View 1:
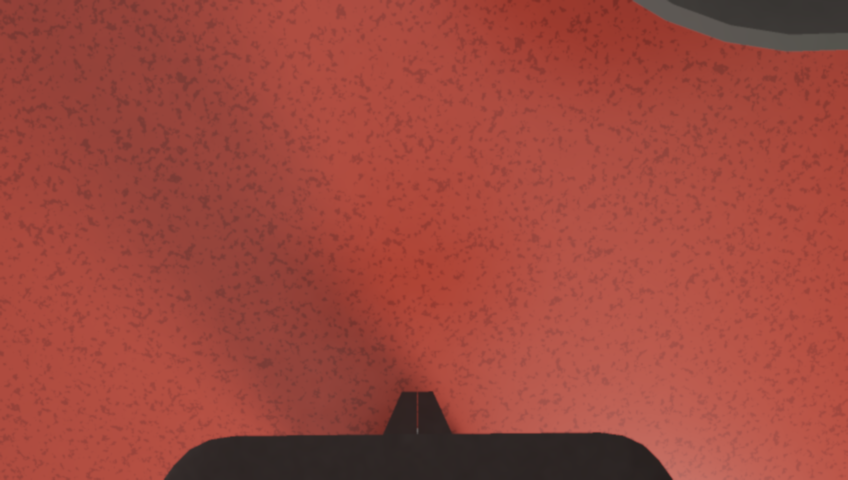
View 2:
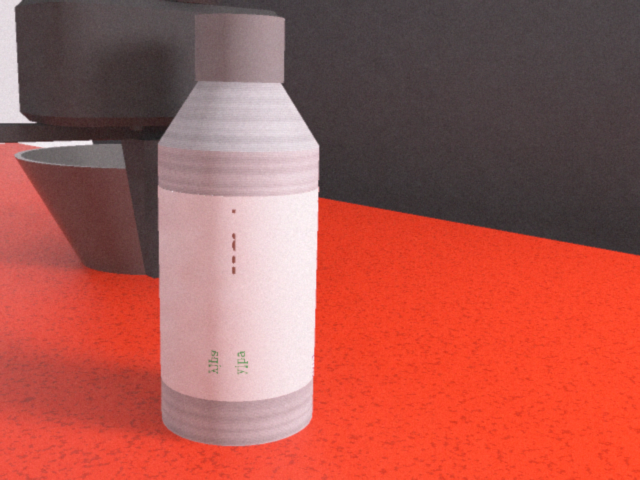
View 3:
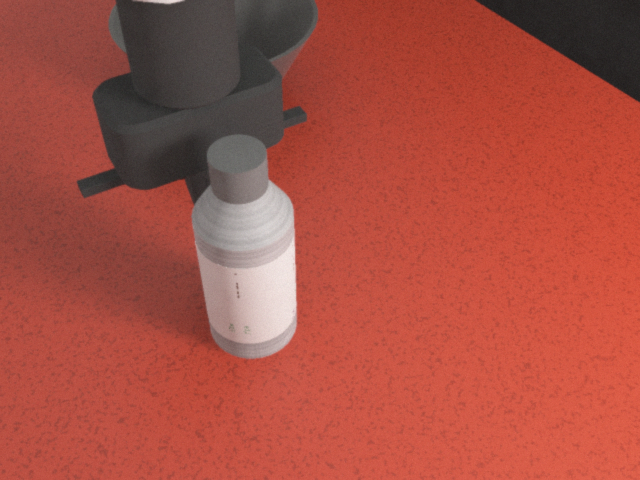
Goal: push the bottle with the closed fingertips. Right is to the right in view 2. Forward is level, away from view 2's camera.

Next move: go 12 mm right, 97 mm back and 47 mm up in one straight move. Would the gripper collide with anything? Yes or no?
Yes
